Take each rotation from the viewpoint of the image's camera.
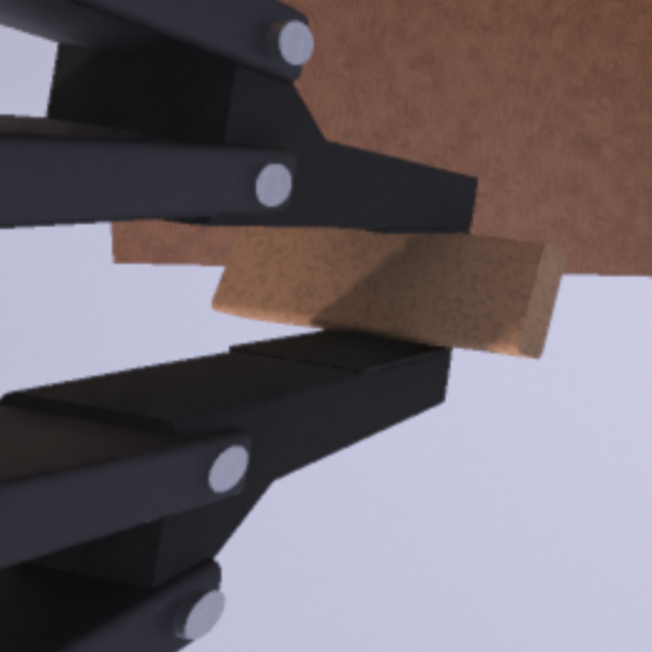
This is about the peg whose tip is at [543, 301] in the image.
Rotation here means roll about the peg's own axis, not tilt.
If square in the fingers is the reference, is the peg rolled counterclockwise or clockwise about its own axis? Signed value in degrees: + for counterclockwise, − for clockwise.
-17.0
